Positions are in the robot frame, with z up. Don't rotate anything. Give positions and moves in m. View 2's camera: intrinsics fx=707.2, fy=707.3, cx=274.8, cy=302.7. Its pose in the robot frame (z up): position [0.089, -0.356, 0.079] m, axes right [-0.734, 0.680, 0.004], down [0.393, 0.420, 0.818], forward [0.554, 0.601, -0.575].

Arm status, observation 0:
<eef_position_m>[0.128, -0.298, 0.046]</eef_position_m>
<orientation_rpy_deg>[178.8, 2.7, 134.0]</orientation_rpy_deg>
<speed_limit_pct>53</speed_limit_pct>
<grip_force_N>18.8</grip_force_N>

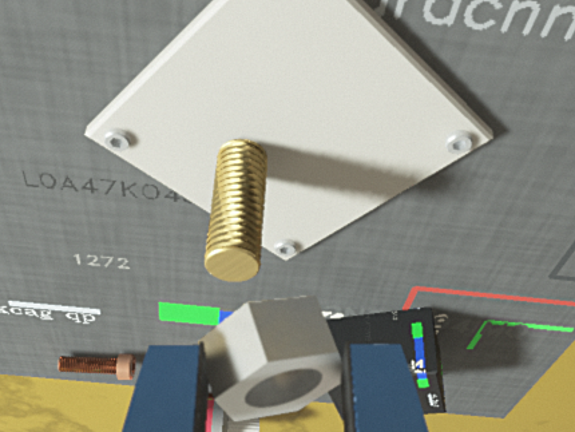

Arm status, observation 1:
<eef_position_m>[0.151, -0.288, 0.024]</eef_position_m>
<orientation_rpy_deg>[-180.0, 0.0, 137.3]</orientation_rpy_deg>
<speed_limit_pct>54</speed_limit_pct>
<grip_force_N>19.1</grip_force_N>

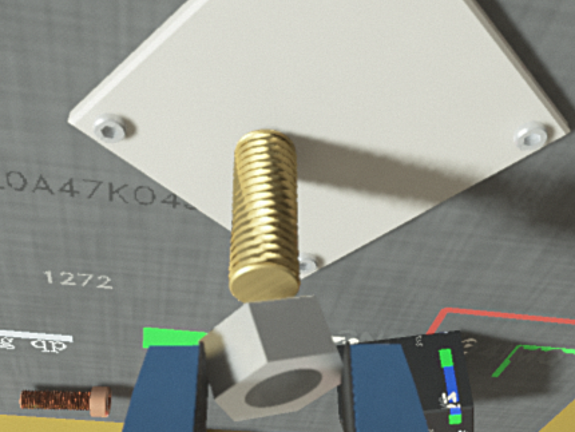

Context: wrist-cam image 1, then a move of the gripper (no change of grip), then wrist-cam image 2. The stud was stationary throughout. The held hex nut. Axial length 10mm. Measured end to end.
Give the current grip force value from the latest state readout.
19.1 N

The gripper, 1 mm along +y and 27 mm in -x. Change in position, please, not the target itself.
[-0.027, 0.001, 0.000]
